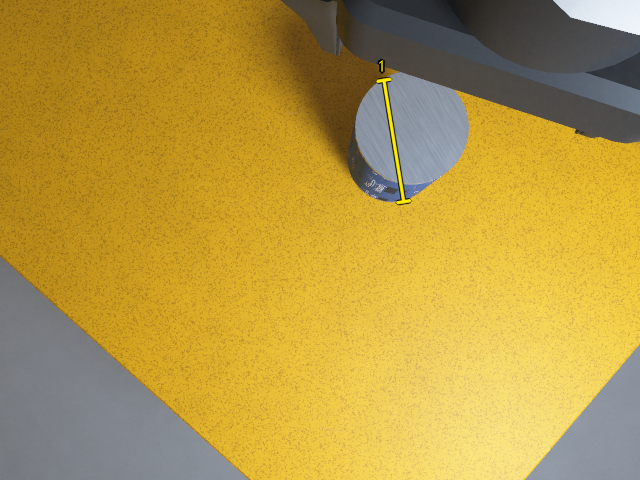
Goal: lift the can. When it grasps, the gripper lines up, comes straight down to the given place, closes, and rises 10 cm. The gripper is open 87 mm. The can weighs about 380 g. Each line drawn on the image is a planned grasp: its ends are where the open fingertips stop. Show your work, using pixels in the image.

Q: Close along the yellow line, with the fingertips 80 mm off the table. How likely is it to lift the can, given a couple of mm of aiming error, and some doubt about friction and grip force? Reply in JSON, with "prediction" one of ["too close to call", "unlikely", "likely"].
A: Open fingertips: (383, 80) and (403, 201)
Way in: clear.
The fingers overlap it by 30 mm from their tips.
Width at the pads: 73 mm
Once gripped, the pads press on it about 5° from head-on.
Weight: about 380 g
Center of mass: (400, 144), 9 mm horizontally from the middle of where it's gripped
The pads can hold that.
Answer: {"prediction": "likely"}
